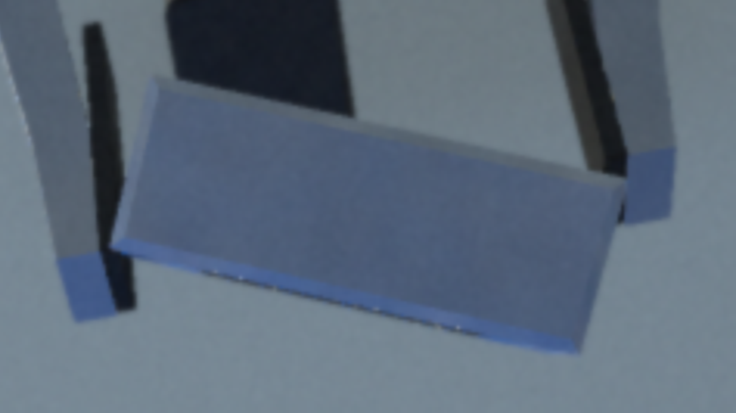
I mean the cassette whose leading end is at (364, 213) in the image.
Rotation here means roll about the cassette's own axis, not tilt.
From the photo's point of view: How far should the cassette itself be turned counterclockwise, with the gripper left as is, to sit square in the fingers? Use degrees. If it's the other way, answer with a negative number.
23
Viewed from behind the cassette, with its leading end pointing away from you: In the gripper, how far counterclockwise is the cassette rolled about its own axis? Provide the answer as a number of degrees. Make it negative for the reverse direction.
23
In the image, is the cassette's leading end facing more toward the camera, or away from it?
Toward
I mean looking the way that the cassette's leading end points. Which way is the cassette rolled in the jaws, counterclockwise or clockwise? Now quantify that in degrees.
Counterclockwise, 23 deg
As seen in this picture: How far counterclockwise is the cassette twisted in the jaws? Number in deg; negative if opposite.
-23
